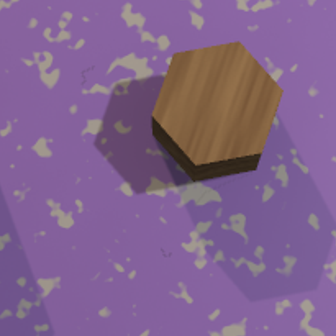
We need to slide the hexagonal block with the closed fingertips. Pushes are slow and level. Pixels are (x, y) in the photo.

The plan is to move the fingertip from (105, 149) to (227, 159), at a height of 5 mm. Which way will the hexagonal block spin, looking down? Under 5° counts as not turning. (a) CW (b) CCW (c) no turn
b
